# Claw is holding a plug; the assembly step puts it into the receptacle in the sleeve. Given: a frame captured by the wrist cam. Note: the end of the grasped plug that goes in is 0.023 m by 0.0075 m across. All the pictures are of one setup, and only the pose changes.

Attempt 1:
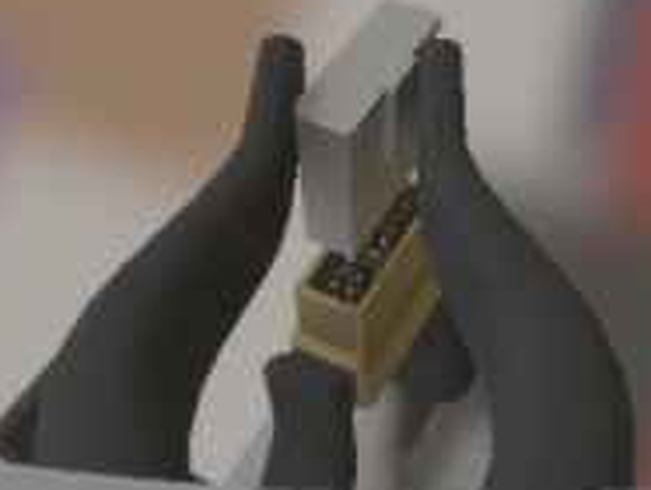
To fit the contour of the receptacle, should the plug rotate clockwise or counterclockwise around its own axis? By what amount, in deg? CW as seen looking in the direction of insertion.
0°
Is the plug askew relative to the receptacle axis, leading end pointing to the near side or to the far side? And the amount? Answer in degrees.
0°
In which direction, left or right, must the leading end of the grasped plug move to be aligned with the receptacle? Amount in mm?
0 mm
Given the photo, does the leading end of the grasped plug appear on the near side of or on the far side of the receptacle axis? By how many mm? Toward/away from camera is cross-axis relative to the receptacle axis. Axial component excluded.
0 mm
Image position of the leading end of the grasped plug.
(370, 190)
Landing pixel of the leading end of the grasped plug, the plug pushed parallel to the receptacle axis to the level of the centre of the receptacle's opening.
(371, 236)
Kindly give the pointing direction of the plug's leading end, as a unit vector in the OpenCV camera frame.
[-0.02, 0.77, 0.64]
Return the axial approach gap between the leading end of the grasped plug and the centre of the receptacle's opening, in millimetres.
10

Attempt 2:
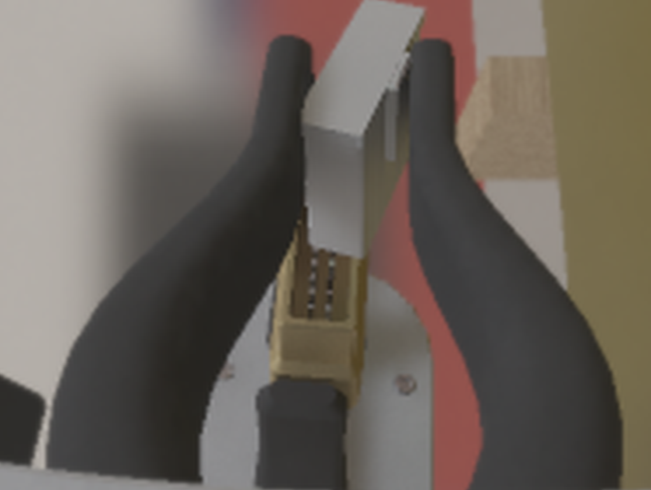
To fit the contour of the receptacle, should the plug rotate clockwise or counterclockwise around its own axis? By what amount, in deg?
16° counterclockwise
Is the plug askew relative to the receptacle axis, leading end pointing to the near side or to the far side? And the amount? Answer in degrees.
5° to the near side
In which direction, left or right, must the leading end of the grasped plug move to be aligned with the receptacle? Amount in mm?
5 mm left
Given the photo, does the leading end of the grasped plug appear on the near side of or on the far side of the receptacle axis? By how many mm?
1 mm to the far side
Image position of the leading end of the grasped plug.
(365, 190)
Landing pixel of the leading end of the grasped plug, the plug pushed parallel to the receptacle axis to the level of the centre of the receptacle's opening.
(360, 246)
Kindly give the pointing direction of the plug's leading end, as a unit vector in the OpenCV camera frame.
[-0.02, 0.77, 0.64]
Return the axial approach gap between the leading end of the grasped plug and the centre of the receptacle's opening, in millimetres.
13

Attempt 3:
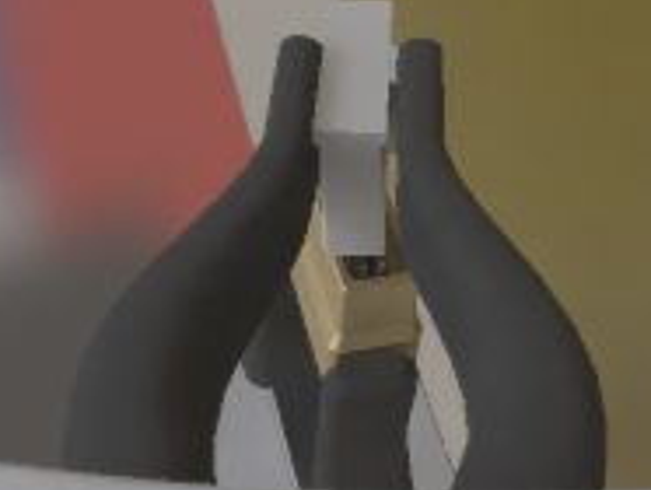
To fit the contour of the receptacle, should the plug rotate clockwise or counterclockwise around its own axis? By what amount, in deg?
18° counterclockwise
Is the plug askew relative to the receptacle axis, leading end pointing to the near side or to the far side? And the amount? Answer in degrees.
2° to the far side
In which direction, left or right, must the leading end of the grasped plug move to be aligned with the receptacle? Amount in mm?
0 mm
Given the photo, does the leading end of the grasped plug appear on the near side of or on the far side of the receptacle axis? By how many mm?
0 mm
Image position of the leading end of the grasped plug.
(358, 190)
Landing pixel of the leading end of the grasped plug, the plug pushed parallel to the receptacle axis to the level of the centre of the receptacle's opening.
(356, 212)
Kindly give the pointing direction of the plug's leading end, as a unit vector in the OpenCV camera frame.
[-0.02, 0.77, 0.64]
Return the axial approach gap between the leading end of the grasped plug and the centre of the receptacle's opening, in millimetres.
4

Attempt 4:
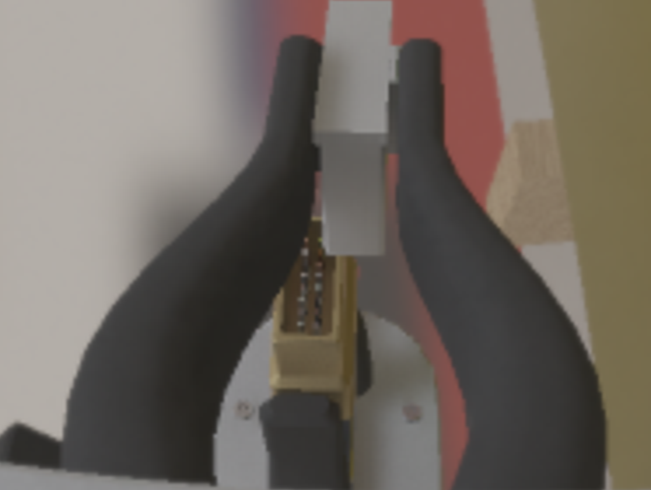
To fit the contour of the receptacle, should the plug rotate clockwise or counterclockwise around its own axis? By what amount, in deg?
1° counterclockwise
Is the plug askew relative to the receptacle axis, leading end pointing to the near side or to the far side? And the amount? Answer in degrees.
0°
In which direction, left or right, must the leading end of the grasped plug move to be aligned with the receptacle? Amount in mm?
8 mm left
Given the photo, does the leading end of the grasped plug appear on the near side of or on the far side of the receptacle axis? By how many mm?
9 mm to the near side
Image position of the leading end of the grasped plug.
(358, 190)
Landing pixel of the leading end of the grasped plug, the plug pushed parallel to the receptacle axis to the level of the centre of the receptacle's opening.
(362, 318)
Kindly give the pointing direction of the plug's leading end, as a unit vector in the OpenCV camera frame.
[-0.02, 0.77, 0.64]
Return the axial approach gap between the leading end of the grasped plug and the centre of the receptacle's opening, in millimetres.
30

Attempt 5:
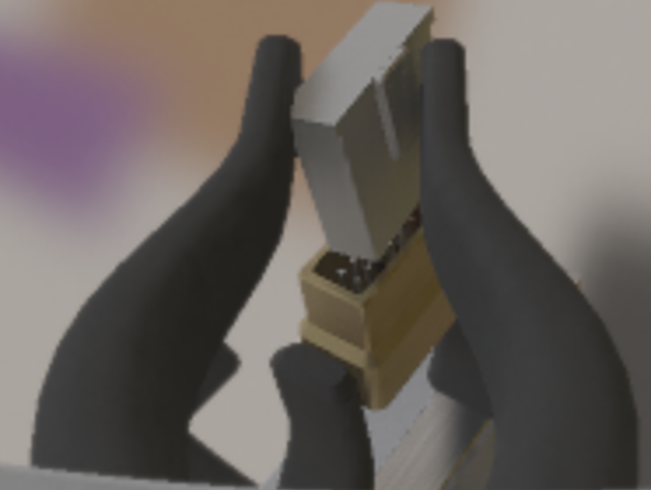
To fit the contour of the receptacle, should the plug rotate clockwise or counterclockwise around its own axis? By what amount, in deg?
6° clockwise
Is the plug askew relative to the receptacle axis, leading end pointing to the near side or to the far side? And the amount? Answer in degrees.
4° to the near side
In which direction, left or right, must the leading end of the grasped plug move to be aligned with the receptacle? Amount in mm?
1 mm left
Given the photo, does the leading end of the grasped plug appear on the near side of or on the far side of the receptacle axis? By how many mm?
2 mm to the far side
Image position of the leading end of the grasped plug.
(394, 197)
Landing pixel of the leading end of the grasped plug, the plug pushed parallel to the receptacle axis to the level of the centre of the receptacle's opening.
(396, 215)
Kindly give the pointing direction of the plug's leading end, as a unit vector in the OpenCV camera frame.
[0.18, 0.82, 0.55]
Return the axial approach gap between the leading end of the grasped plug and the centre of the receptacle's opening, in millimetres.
3
